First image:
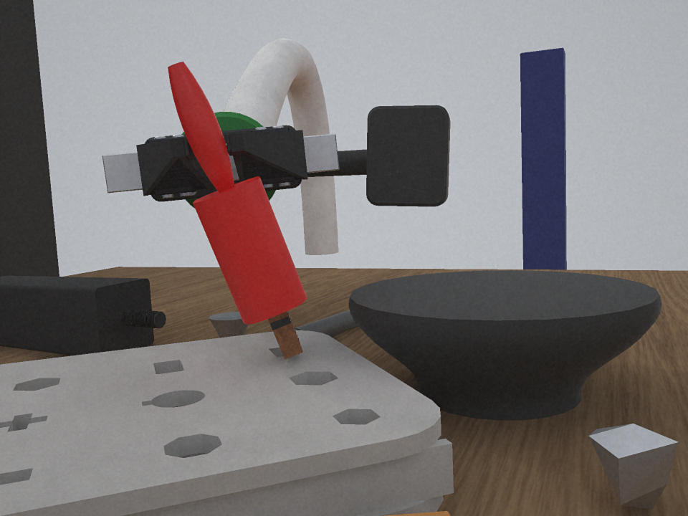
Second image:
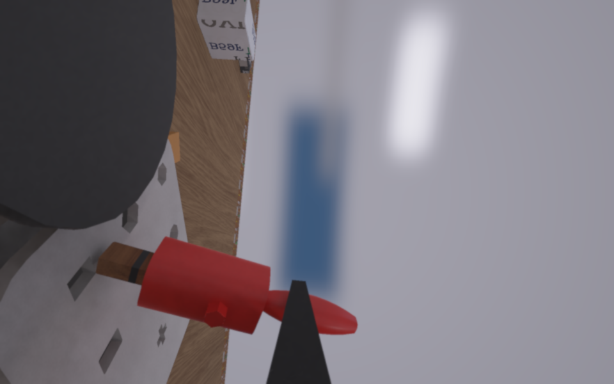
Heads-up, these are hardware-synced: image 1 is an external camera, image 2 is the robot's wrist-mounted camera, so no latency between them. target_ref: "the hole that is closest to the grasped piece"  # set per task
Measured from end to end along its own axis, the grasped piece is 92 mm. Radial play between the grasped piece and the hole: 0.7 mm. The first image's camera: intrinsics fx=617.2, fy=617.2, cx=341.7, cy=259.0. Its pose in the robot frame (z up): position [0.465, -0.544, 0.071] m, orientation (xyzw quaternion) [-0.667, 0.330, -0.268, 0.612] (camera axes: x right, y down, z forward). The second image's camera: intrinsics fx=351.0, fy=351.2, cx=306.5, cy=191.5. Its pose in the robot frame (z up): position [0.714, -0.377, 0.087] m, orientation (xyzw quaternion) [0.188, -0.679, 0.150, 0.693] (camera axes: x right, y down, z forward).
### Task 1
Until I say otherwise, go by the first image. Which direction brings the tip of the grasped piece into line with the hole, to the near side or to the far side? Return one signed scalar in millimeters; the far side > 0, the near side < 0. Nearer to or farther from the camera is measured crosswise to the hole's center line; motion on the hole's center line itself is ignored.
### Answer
8.7
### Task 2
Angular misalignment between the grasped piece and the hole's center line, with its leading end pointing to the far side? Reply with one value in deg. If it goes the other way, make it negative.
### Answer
6
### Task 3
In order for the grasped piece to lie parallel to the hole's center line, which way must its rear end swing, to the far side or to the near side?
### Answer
far side
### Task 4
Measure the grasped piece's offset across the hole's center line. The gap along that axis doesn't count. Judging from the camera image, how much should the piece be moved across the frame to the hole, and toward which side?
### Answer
2.9 mm toward the left
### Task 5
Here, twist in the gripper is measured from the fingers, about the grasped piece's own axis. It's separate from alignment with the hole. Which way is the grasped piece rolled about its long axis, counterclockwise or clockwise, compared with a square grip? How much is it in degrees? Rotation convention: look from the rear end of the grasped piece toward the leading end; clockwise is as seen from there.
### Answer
counterclockwise, 1 degree
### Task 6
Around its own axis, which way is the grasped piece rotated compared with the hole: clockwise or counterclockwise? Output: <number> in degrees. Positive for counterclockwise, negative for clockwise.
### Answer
-11
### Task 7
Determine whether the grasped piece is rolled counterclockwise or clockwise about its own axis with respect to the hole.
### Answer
clockwise
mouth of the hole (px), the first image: (283,351)
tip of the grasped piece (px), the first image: (292,350)
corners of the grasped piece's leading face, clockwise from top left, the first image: (282,349), (299,342), (302,352), (285,359)
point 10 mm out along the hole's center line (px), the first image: (282,321)
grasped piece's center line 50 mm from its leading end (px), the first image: (232,202)
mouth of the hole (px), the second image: (82,278)
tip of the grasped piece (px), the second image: (104,256)
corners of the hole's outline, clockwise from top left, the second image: (89,255), (96,272), (74,301), (66,284)
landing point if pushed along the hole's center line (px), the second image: (97,256)
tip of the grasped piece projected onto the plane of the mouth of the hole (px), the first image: (293,357)
